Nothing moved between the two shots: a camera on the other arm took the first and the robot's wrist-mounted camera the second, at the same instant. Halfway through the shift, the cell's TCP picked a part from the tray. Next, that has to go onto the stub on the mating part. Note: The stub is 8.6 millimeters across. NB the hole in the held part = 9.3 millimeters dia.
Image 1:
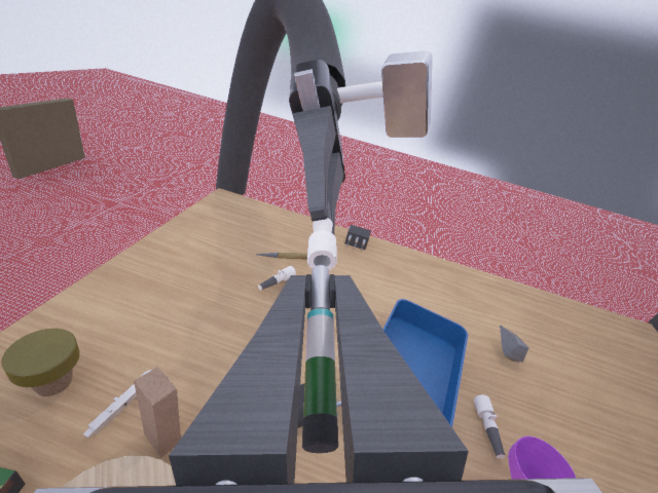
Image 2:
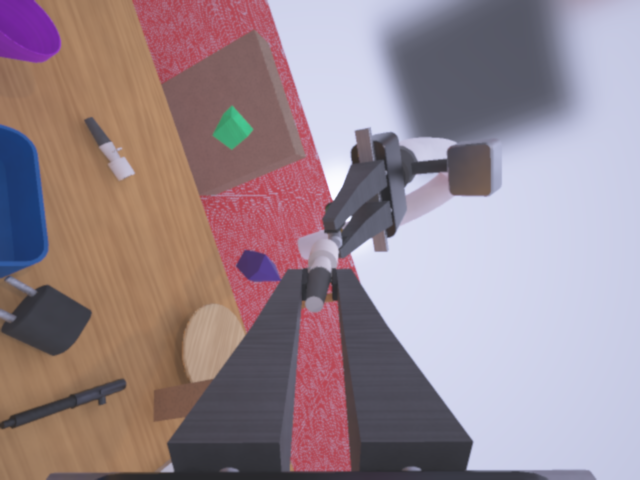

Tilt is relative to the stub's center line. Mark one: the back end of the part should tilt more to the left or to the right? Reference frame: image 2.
right
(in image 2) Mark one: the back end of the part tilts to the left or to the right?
left
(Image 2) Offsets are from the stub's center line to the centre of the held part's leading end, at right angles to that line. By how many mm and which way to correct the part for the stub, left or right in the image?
6.4 mm right
